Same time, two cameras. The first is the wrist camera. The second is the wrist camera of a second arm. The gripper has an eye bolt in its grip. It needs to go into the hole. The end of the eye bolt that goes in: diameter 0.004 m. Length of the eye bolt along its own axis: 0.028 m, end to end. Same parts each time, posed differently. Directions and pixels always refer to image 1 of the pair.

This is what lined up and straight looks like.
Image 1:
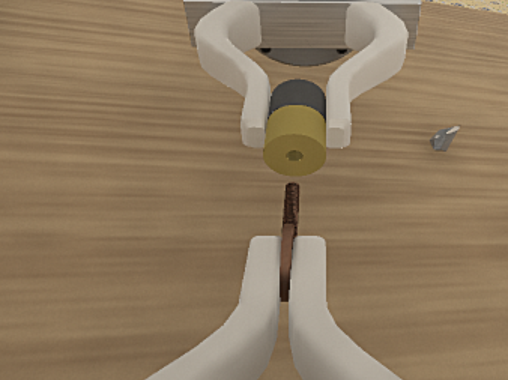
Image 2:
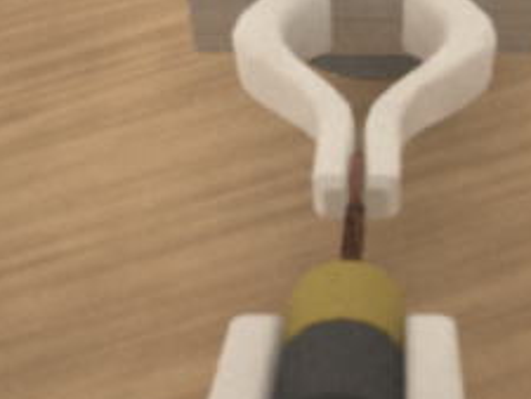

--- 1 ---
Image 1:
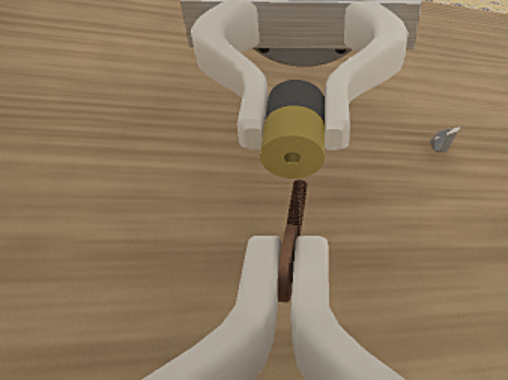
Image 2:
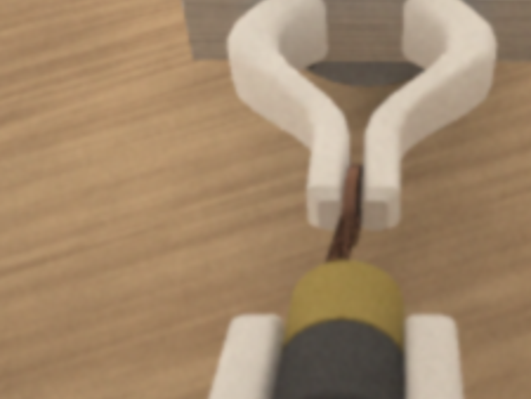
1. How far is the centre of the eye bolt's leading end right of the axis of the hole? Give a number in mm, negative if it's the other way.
2.7
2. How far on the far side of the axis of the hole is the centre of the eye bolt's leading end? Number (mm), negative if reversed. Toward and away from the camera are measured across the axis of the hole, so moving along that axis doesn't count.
-0.3
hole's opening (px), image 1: (292, 158)
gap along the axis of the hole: 8.6 mm

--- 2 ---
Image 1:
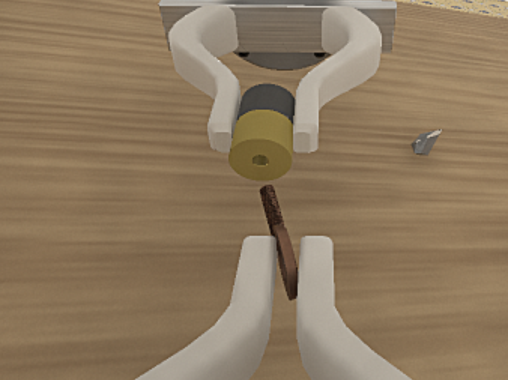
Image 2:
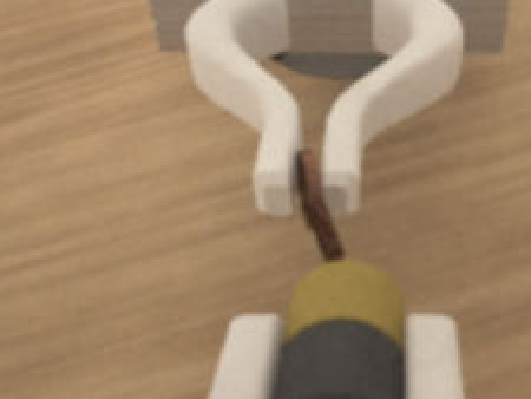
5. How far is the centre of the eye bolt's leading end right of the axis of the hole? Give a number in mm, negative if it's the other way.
2.8
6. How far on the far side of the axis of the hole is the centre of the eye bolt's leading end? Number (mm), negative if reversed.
-1.7
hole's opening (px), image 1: (260, 160)
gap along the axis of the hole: 10.5 mm

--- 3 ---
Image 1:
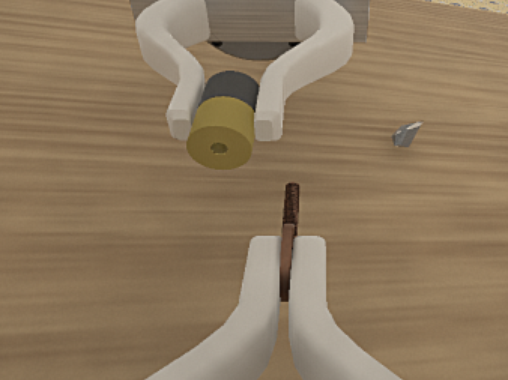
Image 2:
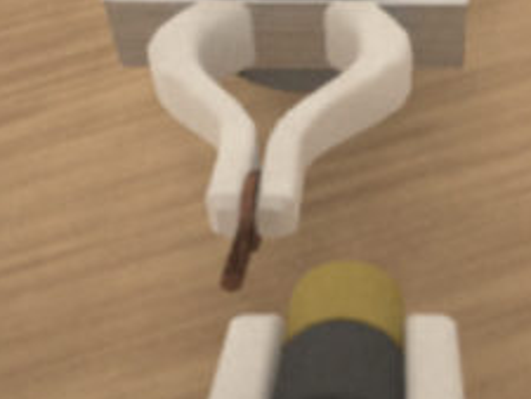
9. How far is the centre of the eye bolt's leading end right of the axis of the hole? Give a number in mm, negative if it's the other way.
21.6
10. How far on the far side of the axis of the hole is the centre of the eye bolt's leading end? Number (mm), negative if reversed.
0.4
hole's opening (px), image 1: (219, 148)
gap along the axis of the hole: 9.2 mm
